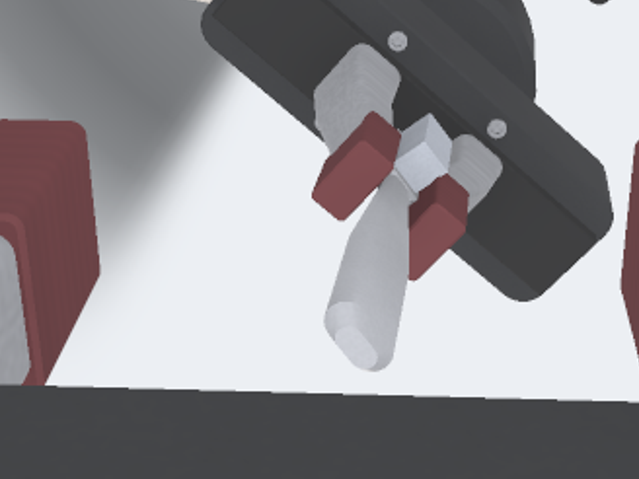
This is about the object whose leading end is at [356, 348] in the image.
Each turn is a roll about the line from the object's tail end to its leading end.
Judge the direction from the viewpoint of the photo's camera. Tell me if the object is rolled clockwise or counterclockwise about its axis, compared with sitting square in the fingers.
Clockwise
